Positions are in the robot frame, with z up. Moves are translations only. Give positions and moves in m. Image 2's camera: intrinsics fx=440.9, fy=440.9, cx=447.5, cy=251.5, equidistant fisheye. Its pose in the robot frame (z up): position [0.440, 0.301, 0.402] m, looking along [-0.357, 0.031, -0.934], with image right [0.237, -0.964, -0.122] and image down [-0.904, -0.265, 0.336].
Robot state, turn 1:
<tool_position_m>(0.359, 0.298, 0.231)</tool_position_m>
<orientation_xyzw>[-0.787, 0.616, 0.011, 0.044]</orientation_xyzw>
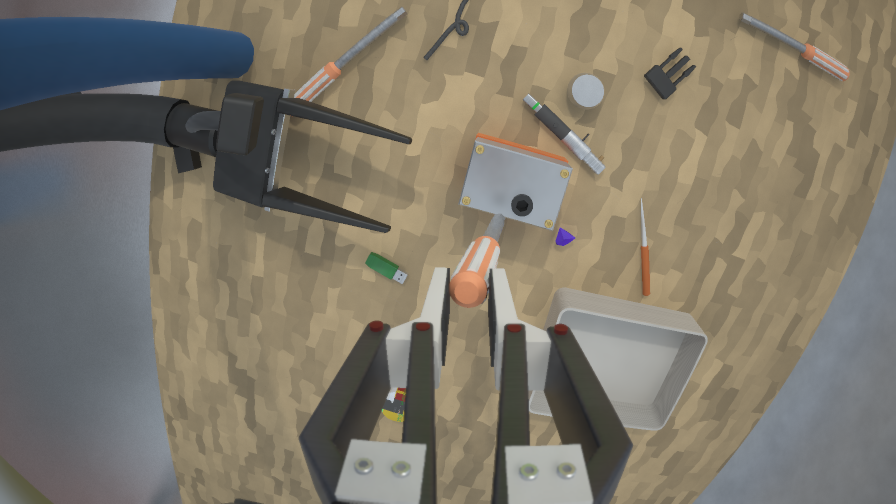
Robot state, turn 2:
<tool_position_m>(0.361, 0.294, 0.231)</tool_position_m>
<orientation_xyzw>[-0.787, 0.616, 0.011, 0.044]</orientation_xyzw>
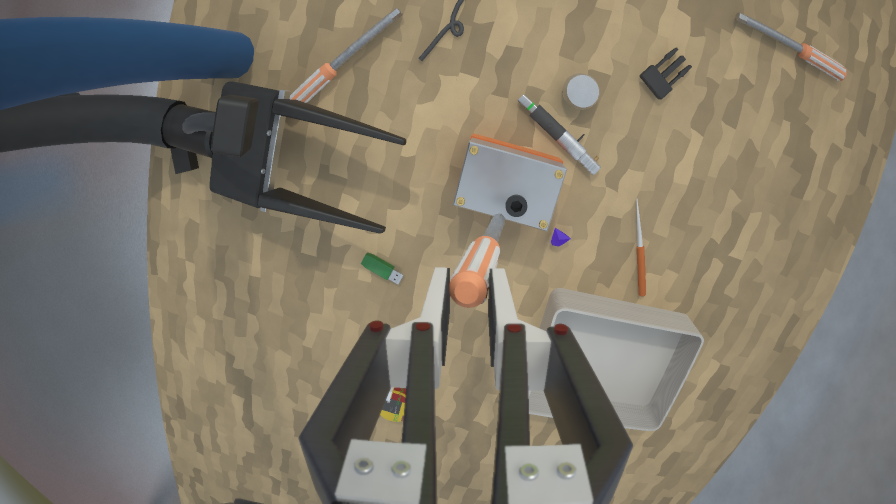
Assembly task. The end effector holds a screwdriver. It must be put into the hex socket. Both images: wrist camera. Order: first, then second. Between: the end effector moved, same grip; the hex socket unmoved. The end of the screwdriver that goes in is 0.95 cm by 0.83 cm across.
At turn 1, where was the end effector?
(0.359, 0.298, 0.231)
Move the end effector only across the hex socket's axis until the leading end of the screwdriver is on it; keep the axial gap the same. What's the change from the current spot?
(0.007, -0.012, 0.000)
